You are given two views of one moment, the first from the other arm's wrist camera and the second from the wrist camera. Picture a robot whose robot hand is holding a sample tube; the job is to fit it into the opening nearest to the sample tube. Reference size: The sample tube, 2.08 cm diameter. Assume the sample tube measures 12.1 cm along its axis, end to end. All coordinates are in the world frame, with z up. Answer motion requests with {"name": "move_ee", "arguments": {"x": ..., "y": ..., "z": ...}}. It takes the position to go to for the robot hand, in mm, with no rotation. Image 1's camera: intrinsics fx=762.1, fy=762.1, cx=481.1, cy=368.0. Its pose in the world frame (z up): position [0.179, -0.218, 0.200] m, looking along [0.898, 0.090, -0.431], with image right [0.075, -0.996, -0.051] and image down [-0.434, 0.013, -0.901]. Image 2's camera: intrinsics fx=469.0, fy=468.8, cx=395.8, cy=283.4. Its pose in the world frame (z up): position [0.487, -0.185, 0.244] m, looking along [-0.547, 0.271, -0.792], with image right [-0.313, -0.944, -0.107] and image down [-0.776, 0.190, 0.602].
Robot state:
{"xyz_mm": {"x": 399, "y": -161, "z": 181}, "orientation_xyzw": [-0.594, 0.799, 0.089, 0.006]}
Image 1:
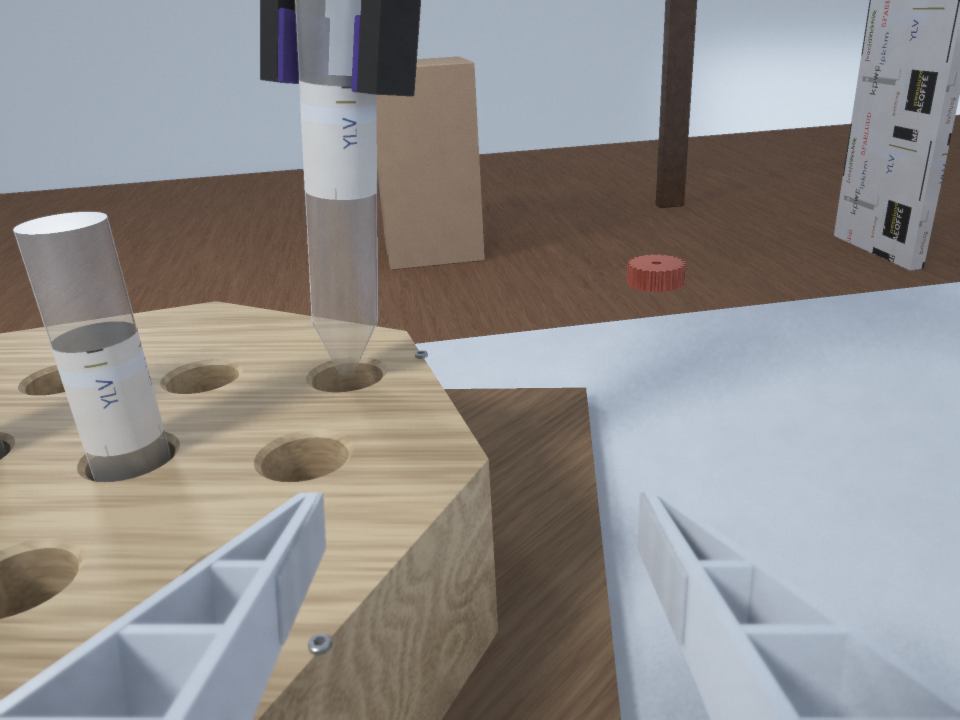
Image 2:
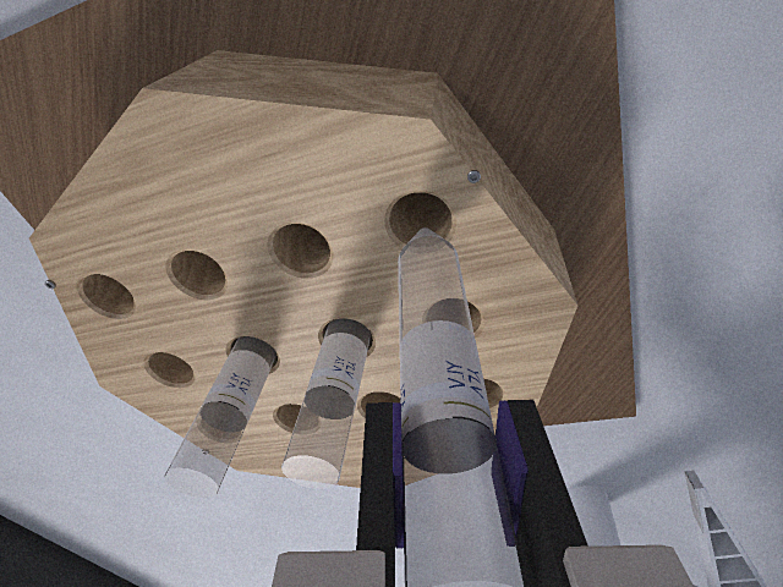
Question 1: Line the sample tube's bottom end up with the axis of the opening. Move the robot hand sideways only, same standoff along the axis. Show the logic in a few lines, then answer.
Now at {"x": 399, "y": -161, "z": 181}
Move by {"x": 4, "y": 1, "z": 0}
x: 399 + 4 = 403
y: -161 + 1 = -160
z: 181 + 0 = 181
Final answer: {"name": "move_ee", "arguments": {"x": 403, "y": -160, "z": 181}}
